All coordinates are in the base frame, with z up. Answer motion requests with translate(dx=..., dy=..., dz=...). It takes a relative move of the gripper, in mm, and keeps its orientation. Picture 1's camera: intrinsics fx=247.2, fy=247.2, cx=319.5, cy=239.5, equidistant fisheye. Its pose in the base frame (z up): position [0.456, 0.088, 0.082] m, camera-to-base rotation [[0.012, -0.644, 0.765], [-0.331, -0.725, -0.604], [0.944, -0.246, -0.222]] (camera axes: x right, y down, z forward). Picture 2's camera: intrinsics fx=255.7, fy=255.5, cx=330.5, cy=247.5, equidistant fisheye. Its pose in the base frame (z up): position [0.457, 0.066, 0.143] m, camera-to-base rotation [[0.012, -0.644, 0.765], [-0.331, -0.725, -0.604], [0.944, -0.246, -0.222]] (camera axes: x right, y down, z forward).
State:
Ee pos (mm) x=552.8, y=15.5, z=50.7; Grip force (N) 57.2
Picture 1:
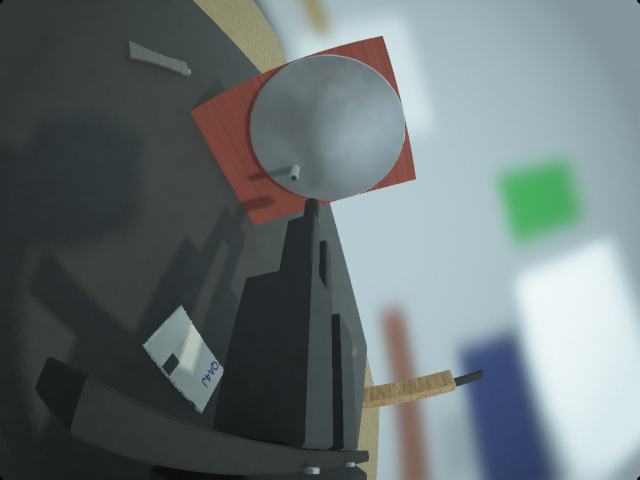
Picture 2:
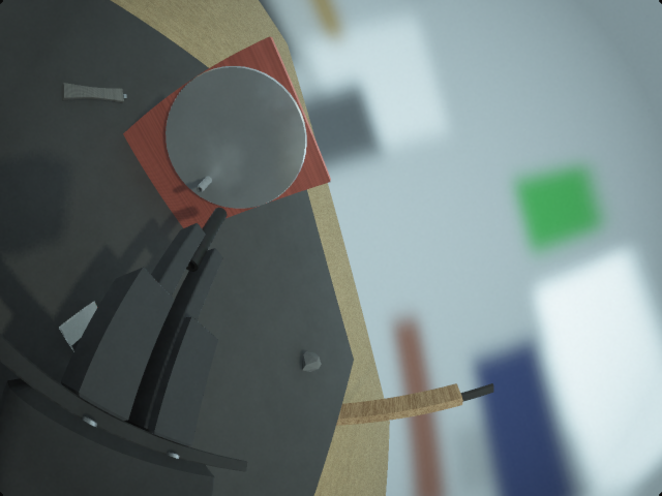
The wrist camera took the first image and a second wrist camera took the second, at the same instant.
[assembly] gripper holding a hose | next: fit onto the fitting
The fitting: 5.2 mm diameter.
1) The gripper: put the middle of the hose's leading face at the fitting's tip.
translate(dx=0.1, dy=19.8, dz=-4.1)
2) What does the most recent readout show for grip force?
57.2 N
